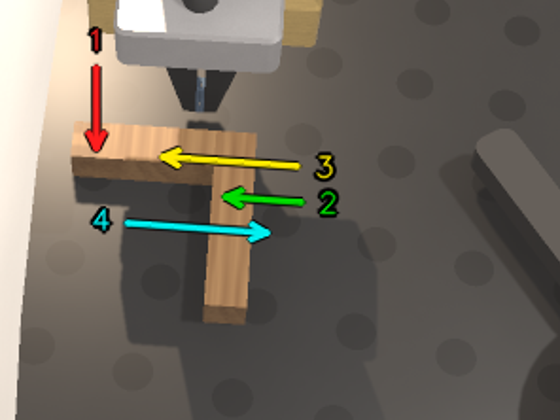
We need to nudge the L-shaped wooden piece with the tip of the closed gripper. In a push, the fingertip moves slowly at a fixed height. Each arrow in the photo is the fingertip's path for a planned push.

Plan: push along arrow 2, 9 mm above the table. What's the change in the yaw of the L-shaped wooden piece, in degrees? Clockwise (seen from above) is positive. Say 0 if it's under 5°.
0

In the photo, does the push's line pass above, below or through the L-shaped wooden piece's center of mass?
Through it
